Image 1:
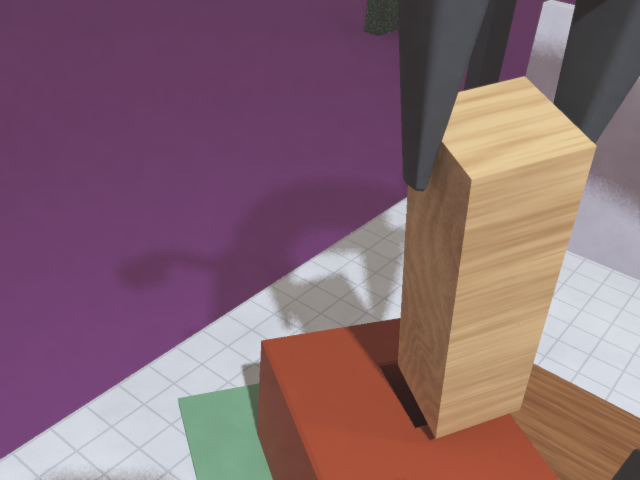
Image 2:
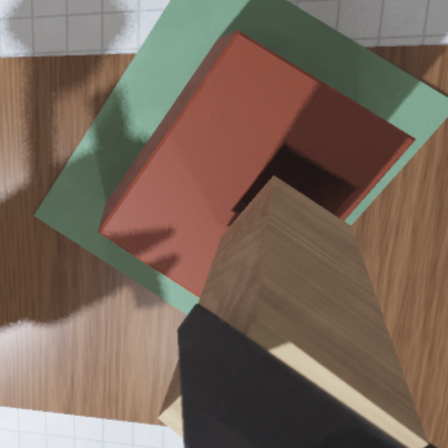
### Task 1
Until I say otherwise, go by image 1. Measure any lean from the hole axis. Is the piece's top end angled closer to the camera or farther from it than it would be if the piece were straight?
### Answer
It's angled closer to the camera.
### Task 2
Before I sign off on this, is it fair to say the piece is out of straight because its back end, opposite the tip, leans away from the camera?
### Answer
No
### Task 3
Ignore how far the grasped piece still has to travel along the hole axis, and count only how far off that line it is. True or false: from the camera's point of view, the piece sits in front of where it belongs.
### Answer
True
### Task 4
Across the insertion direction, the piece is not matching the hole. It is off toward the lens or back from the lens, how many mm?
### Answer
Toward the lens, 11 mm.
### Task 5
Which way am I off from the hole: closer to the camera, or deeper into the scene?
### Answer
Closer to the camera.
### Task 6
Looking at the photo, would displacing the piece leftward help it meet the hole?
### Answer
Yes
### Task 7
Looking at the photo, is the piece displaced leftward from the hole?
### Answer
No
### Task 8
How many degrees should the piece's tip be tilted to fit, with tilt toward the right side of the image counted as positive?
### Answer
-3°
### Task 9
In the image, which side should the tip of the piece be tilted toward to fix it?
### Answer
Left
